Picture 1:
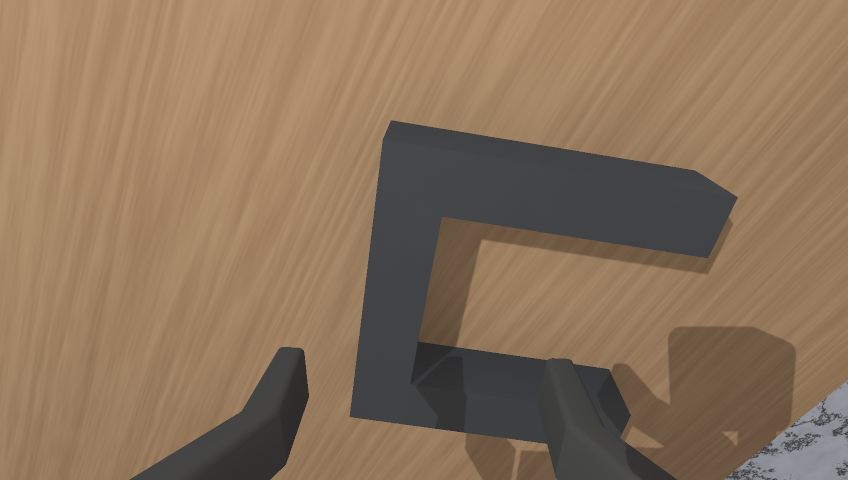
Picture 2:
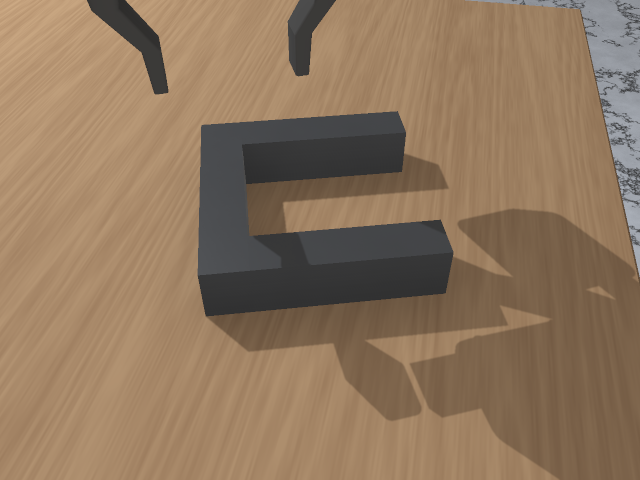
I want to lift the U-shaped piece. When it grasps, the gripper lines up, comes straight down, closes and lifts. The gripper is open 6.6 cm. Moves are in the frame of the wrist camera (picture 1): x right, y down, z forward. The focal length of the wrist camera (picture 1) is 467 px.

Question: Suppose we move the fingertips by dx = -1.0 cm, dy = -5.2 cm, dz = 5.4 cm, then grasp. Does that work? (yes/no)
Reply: no

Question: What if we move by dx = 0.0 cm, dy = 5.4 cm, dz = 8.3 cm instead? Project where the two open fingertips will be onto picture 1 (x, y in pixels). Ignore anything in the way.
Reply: (351, 440) and (496, 447)

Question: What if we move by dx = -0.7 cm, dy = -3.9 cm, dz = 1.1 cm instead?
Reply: (293, 235) and (510, 243)
